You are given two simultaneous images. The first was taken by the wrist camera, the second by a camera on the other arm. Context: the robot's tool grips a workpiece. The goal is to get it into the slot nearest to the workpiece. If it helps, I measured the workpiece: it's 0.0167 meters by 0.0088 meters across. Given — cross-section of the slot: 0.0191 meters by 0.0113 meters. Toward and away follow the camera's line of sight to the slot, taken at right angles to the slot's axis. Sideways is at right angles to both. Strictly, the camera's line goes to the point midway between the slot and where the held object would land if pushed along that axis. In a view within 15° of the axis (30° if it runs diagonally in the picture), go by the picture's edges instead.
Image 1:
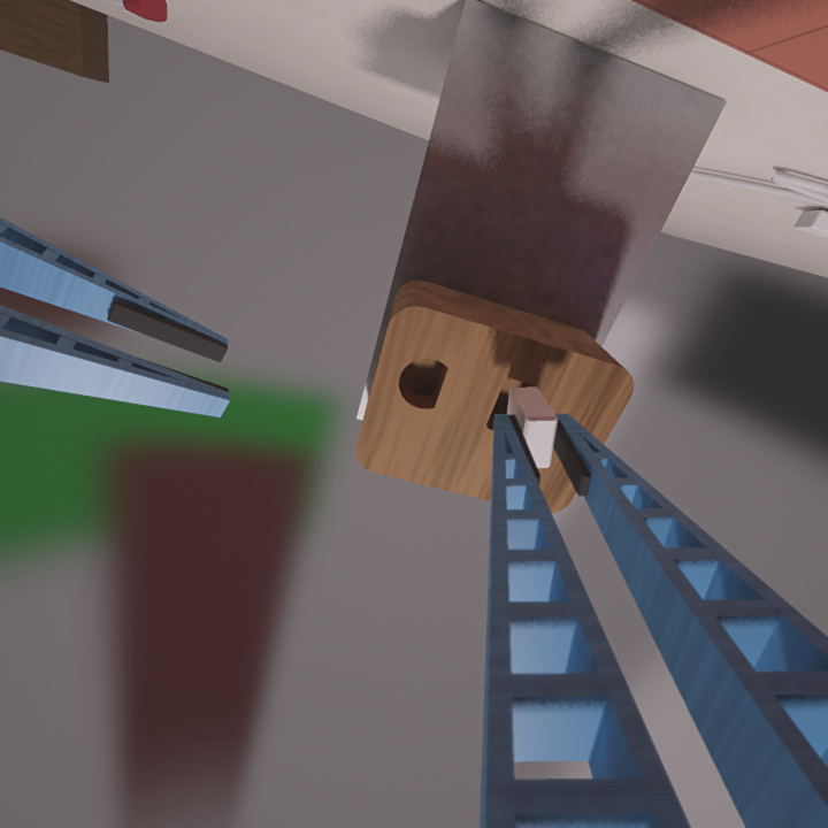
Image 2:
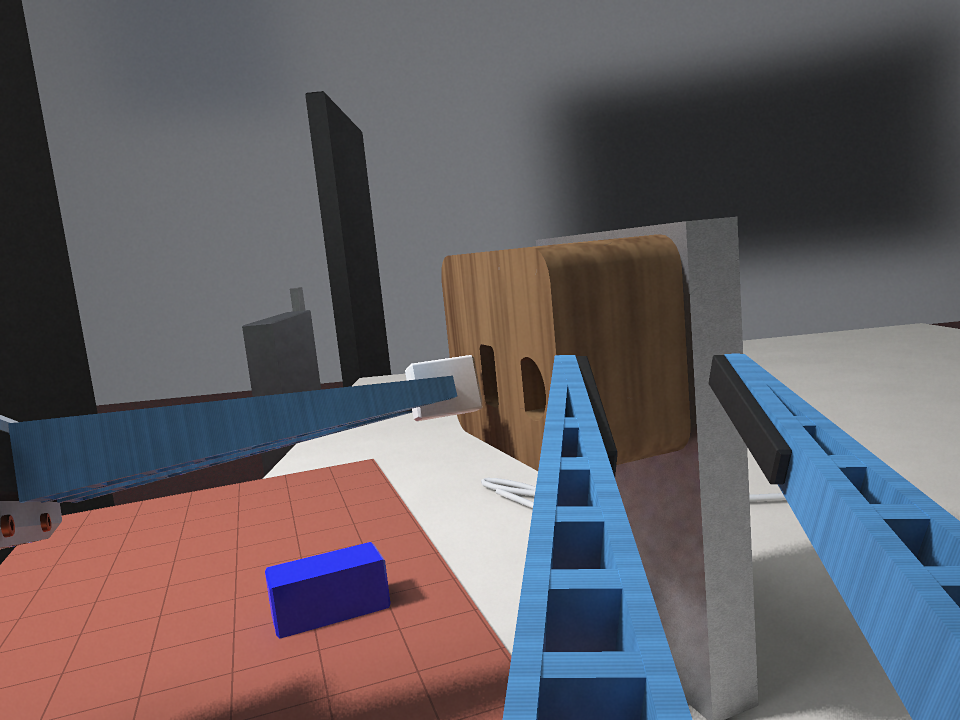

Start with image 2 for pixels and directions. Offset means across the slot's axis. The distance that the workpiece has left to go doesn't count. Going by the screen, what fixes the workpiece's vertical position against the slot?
Bring it higher

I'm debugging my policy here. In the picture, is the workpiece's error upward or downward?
Downward

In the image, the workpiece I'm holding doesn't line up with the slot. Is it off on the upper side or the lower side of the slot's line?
lower

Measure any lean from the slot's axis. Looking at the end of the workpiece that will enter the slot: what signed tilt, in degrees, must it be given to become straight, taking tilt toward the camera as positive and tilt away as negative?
-3.4°

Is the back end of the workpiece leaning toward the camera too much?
No

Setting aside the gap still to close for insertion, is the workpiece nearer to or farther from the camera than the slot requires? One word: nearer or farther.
farther

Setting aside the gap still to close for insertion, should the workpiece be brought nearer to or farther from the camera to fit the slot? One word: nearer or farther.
nearer

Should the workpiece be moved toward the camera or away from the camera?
toward the camera
